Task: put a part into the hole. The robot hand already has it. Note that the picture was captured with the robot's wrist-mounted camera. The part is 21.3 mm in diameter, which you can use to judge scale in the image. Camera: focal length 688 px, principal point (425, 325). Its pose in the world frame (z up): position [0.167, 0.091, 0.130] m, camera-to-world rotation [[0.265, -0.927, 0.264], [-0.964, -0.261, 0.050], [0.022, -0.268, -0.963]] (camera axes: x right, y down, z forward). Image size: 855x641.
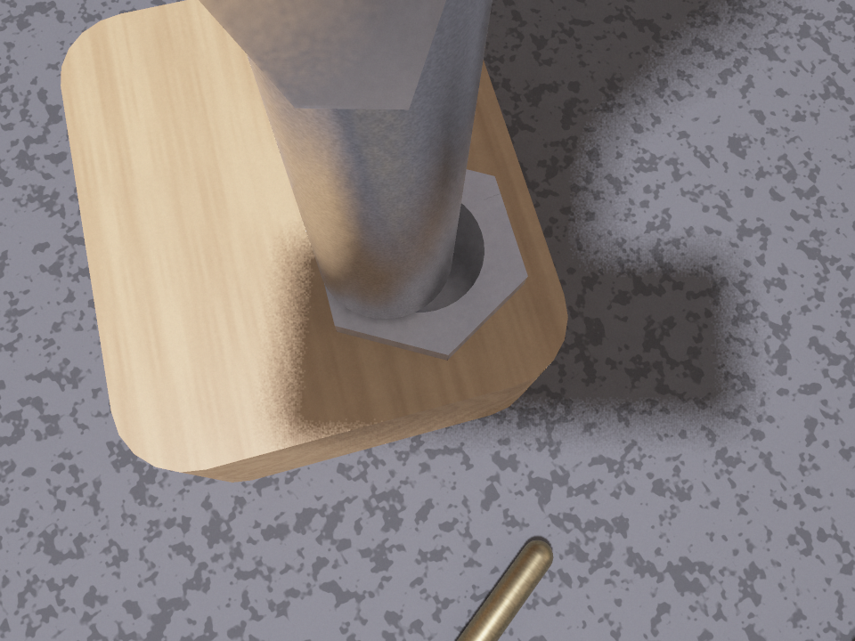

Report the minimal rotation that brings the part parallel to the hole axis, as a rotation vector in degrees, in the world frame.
[0, -2, 0]
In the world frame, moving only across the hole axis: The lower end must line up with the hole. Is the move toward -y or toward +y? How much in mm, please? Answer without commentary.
-y, 5 mm
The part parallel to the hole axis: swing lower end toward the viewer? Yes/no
no
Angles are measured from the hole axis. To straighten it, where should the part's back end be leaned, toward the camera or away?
It should be leaned toward the camera.
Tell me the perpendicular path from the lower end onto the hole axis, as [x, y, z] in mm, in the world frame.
[2.7, -4.5, 0.0]
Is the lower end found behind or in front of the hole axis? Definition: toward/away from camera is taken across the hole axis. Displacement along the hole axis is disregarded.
in front
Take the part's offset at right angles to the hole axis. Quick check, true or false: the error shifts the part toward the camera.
True
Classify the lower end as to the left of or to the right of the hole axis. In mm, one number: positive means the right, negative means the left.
-5
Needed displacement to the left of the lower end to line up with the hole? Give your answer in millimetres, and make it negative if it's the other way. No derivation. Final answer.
-5
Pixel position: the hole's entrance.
(417, 248)
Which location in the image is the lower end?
(385, 255)
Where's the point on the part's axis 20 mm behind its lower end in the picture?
(380, 194)
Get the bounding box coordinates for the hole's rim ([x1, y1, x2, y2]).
[350, 187, 484, 312]
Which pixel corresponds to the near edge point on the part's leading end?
(386, 318)
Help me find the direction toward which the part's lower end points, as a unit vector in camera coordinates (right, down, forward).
[-0.02, 0.30, 0.95]
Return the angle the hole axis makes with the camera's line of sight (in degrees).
22°
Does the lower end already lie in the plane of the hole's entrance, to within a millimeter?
yes
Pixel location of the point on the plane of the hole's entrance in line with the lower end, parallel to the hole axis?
(385, 256)
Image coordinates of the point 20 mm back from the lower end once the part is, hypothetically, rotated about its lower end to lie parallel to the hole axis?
(380, 198)
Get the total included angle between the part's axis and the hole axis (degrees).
2°
